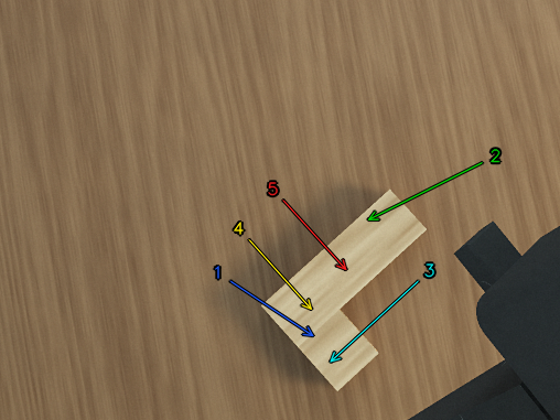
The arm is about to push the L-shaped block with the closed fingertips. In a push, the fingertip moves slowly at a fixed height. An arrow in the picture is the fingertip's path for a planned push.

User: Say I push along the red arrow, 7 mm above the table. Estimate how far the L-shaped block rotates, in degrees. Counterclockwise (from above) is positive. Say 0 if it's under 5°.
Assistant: -15
